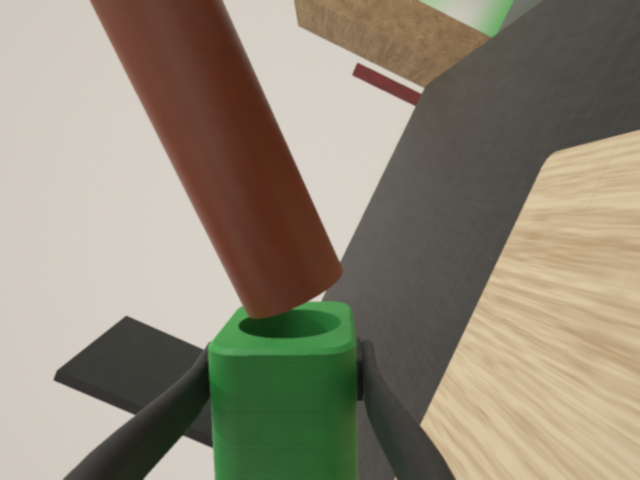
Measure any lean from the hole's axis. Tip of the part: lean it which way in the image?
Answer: Left
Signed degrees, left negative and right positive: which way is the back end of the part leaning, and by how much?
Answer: -23°
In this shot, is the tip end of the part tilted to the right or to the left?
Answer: It's tilted to the right.
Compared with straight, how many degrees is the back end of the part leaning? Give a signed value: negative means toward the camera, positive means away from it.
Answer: -4°
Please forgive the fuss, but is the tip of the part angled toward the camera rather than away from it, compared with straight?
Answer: No
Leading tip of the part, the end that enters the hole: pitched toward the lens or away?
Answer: Away
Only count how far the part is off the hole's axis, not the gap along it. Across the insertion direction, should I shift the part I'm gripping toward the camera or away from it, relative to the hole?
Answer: I should shift it away from the camera.
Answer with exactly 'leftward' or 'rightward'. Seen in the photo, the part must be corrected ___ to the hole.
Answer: leftward
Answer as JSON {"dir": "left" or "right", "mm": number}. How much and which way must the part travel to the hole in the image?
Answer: {"dir": "left", "mm": 2}
